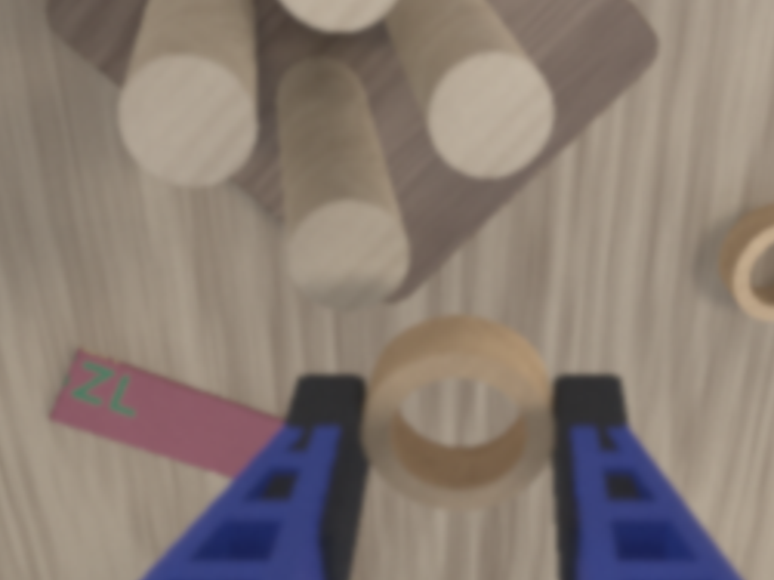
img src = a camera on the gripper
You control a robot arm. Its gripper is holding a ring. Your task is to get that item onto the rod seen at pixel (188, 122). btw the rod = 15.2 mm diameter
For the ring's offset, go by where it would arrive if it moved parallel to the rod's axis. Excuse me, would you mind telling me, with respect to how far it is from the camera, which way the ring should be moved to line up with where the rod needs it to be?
Nearer the camera
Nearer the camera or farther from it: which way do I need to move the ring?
Nearer the camera.
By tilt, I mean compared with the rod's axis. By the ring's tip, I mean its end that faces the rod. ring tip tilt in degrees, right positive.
10
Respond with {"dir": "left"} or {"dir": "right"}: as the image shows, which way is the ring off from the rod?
{"dir": "right"}
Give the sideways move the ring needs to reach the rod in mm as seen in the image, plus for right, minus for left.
-27 mm
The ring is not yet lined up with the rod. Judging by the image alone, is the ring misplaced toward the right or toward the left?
Toward the right
